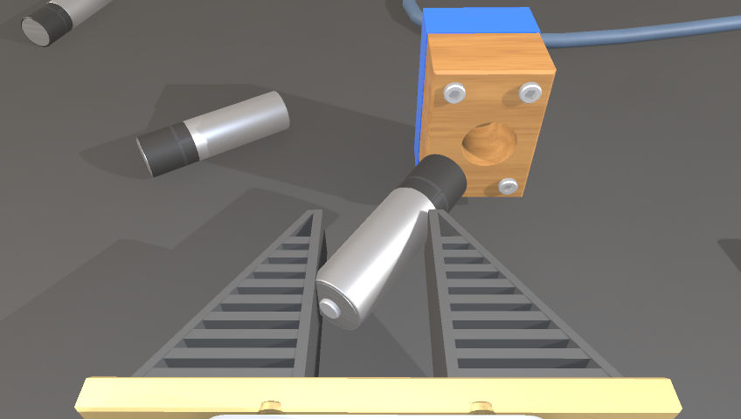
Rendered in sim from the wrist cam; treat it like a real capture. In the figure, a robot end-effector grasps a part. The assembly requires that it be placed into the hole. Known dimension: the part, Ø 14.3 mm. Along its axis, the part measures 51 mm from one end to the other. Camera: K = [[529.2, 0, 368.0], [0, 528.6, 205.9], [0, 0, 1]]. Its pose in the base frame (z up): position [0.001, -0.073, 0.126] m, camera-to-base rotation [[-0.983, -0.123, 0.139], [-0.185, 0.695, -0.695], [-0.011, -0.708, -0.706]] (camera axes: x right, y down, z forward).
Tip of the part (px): [442, 176]
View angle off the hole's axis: 40°

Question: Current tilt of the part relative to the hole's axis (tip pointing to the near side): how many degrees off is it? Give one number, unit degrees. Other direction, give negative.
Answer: -11

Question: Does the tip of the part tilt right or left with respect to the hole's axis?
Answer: Right
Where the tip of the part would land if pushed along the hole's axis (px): [440, 158]
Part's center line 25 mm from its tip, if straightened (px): [452, 248]

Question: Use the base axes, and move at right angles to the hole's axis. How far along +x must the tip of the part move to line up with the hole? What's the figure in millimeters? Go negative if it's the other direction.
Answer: -12.6
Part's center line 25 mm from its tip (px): [394, 233]

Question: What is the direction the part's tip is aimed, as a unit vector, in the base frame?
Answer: [-0.38, -0.92, -0.03]

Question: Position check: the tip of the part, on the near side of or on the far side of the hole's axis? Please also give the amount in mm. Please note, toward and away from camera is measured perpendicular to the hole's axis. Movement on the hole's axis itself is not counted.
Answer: Far side, 1.1 mm

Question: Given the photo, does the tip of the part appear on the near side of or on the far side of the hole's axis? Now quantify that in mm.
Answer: Far side, 1.1 mm
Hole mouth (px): [489, 144]
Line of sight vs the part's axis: 45°
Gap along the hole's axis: 7.7 mm

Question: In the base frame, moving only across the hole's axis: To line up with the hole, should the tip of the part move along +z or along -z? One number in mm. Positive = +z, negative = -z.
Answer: 4.5
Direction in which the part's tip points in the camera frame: [0.55, -0.58, 0.61]
